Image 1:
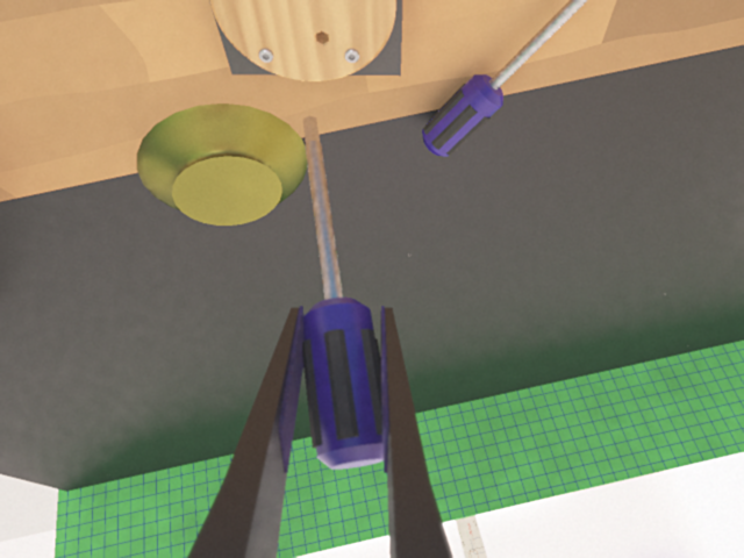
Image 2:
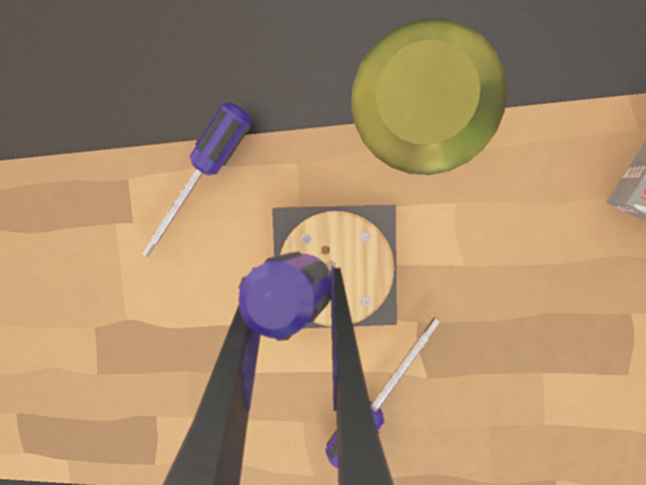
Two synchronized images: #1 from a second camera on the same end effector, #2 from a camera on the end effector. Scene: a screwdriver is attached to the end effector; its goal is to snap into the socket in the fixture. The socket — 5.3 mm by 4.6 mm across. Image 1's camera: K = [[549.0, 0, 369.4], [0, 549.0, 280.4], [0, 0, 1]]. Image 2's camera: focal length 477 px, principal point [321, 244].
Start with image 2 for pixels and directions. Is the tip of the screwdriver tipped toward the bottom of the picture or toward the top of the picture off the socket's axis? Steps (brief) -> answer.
Tip at [331, 265]
50 mm back along its center line: [312, 277]
If it were straight, that would be at [340, 289]
The difference has a component of 11.6 px toward the top of the picture
At about 2.85 px/mm, that's 11.6 / 2.85 = 4.1 mm
Its back end leans asin(4.1 / 50) = 5° that way, so its tip points toward the bottom of the picture
So: Down
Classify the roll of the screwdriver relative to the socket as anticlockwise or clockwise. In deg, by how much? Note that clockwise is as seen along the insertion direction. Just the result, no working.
2 degrees clockwise
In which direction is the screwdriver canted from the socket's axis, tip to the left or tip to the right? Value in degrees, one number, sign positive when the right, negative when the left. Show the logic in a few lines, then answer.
Tip at [331, 265]
50 mm back along its center line: [312, 277]
If it were straight, that would be at [340, 289]
The difference has a component of 27.6 px to the left
At about 2.89 px/mm, that's 27.6 / 2.89 = 9.6 mm
Its back end leans asin(9.6 / 50) = 11° that way, so its tip points to the right
So: 11
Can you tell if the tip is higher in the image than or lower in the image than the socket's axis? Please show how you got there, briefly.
Tip at [331, 265], socket at [325, 250]
Gap along the axis ≈ 40.6 mm
Pushed straight in, it lands at [326, 253]
Its miss has a component of 2.7 px toward the bottom of the picture
Scale that way ≈ 1.86 px/mm
Offset = 2.7 / 1.86 = 1.5 mm
So: Lower
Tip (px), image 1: [309, 120]
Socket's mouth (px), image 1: [322, 38]
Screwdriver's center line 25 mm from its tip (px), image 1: [318, 186]
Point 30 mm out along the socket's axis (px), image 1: [314, 99]
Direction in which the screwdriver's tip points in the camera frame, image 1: [-0.15, -0.90, 0.40]
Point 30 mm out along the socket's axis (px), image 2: [328, 258]
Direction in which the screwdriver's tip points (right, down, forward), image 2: [0.15, -0.04, 0.99]
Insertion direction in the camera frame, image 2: [-0.04, -0.12, 0.99]
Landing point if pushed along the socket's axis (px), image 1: [320, 35]
